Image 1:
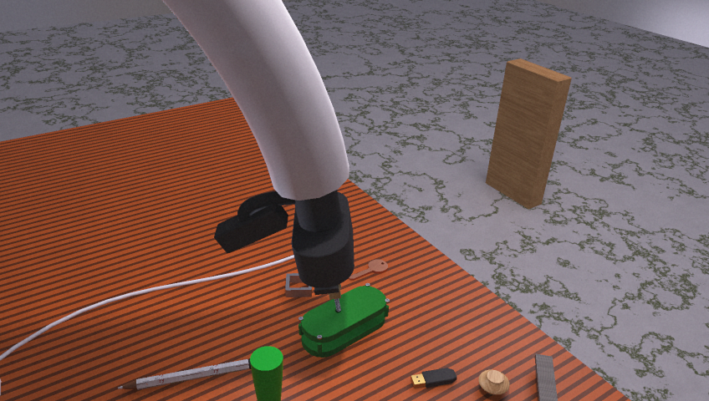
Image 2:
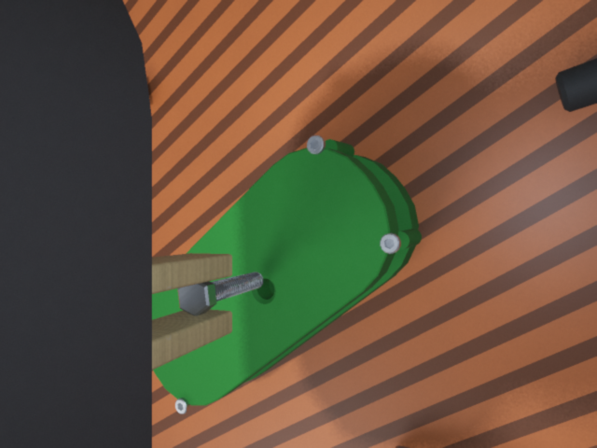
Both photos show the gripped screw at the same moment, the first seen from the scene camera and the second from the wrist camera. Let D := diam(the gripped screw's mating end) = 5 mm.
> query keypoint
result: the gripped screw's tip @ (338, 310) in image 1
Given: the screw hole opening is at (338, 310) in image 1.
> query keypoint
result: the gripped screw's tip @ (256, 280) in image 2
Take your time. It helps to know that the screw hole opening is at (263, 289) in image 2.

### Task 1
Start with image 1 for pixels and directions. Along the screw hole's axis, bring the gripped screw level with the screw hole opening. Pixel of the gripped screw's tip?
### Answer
(338, 312)
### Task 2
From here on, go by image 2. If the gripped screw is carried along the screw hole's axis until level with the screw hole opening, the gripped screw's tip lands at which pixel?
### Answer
(261, 278)
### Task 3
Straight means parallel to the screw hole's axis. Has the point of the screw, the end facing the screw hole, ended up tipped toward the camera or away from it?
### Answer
Away from it
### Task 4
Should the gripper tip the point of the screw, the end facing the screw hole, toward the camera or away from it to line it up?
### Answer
Toward the camera
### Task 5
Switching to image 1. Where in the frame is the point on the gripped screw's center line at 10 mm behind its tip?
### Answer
(337, 303)
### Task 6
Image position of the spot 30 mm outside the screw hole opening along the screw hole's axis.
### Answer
(338, 288)
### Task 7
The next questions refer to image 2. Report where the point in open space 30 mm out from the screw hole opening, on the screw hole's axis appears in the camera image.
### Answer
(194, 311)
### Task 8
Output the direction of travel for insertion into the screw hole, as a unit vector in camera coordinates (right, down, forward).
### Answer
[0.49, -0.05, 0.87]
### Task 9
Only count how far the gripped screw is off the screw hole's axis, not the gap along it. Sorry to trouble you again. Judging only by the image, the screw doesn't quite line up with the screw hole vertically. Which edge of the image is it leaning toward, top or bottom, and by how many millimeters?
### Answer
Top, 3.3 mm
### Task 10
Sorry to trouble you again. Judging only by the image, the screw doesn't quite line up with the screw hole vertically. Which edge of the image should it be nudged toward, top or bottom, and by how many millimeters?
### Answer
Bottom, 3.3 mm
